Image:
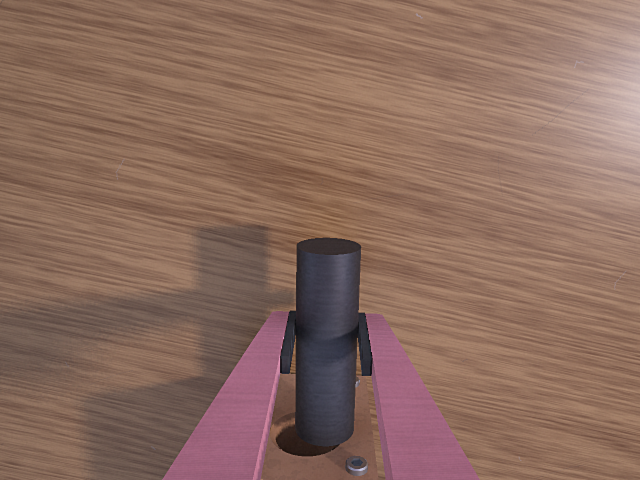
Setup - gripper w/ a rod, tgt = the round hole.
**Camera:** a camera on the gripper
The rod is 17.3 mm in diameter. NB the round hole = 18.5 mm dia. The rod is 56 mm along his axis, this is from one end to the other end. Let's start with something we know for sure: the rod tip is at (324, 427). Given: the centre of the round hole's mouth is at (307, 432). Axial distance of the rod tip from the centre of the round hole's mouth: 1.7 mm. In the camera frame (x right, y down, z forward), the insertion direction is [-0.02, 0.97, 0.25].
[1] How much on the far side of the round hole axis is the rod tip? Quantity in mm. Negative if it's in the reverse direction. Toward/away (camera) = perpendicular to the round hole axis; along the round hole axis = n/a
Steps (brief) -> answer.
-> Tip at (324, 427), round hole at (307, 432)
Gap along the axis ≈ 1.7 mm
Pushed straight in, it lands at (324, 432)
Its miss has a component of 0.2 px nearer to the camera
Scale that way ≈ 2.08 px/mm
Offset = 0.2 / 2.08 = 0.1 mm
Final answer: -0.1

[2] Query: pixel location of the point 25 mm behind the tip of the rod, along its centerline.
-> (326, 350)

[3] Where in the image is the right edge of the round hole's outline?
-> (338, 432)

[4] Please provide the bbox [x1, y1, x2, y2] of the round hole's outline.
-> [275, 413, 338, 452]

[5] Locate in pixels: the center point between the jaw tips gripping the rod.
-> (327, 318)

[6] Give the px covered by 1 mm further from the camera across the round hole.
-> 2.1

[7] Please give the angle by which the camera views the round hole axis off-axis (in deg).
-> 55

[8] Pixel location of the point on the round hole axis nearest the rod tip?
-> (307, 426)

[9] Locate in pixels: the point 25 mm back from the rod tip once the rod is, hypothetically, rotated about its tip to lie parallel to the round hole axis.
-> (326, 350)
